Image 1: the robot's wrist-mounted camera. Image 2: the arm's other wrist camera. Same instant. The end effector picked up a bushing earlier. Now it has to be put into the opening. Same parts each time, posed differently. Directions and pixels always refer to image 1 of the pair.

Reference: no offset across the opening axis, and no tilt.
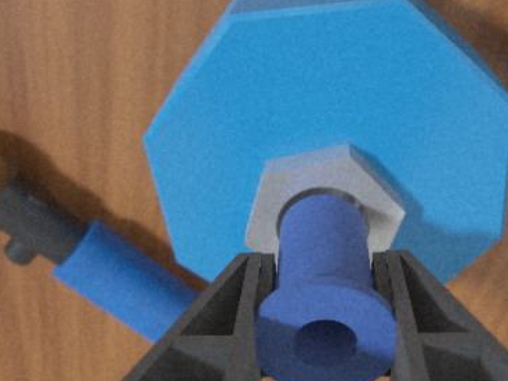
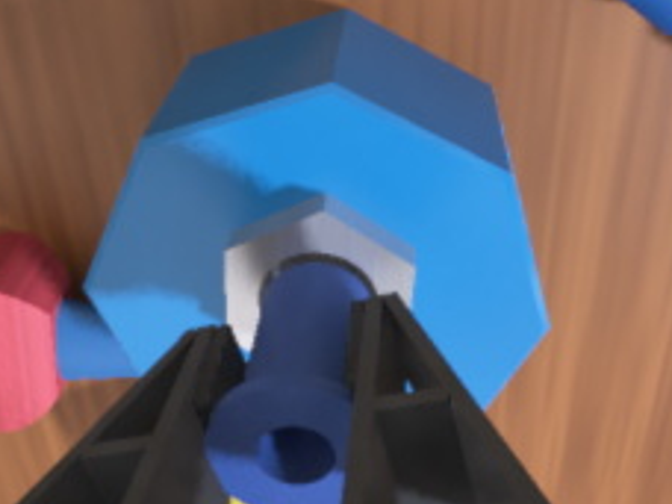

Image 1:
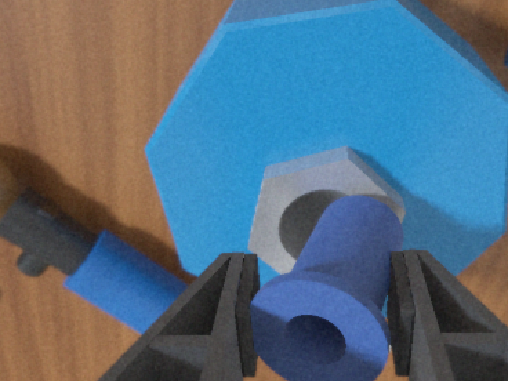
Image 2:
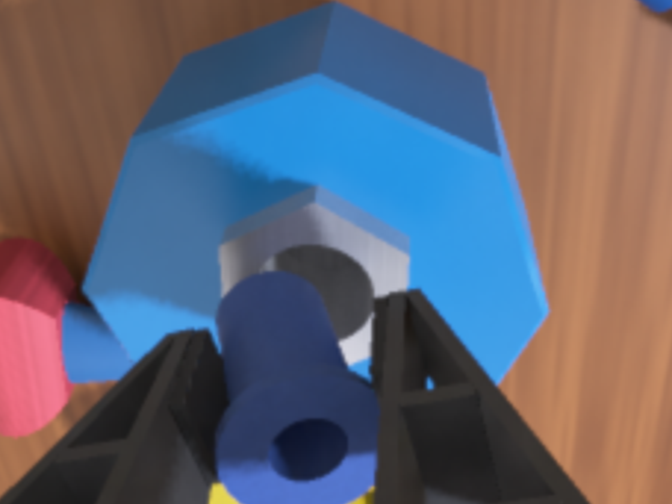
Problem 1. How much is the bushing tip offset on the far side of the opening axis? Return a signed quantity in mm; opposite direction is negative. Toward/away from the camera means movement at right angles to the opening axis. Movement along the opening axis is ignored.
0
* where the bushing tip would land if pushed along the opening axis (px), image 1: [360, 226]
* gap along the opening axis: 2 mm

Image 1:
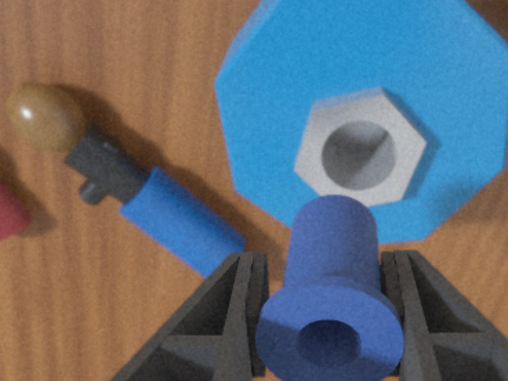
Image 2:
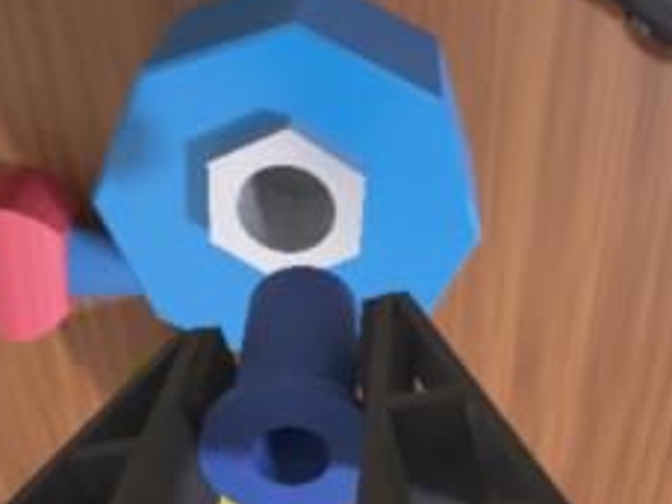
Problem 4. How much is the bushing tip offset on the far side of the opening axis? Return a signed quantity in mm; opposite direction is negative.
-1
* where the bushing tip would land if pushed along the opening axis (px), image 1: [330, 155]
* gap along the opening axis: 29 mm

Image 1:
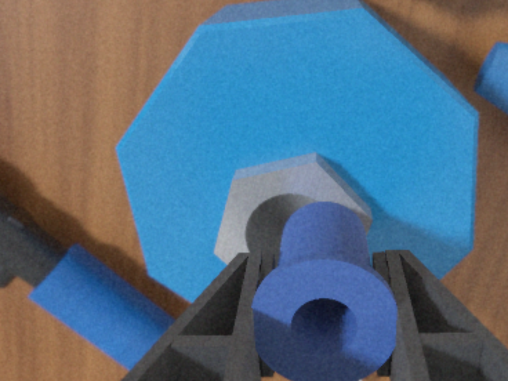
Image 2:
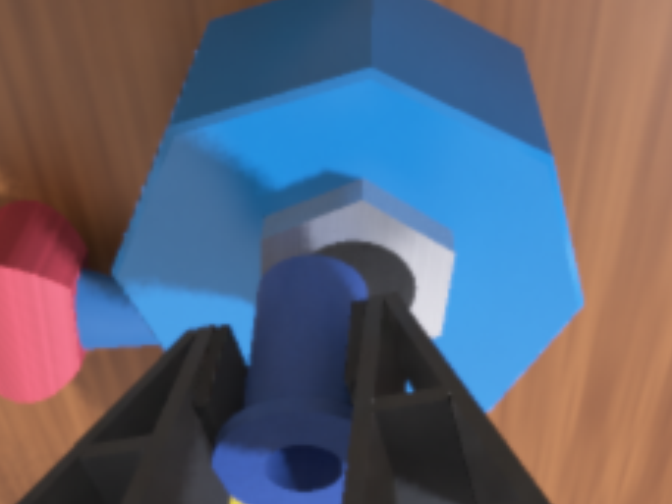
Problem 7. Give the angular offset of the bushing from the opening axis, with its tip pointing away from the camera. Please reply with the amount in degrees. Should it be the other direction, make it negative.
3
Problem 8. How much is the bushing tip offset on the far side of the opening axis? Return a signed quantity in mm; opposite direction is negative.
0
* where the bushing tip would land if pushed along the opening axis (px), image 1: [324, 239]
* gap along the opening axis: 1 mm

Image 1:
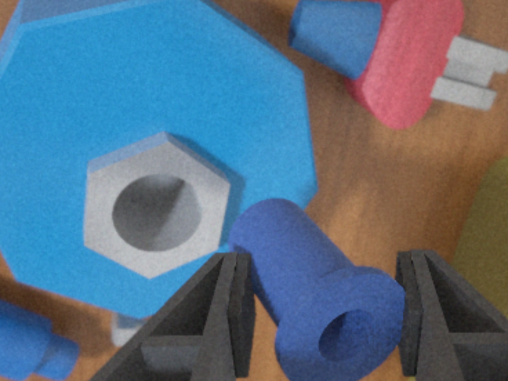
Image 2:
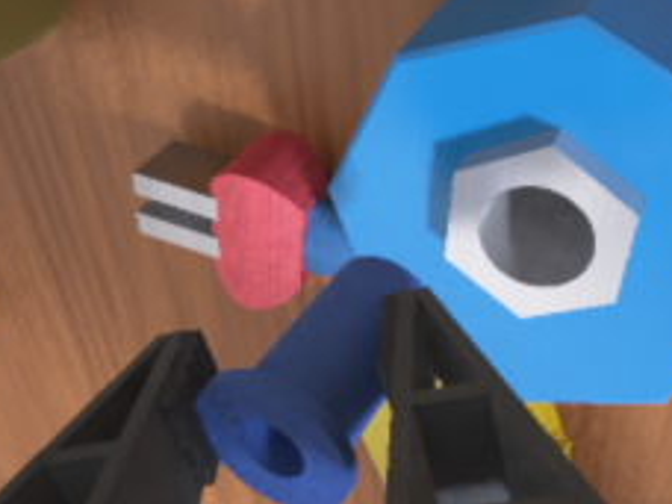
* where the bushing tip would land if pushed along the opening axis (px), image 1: [245, 195]
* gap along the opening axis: 15 mm
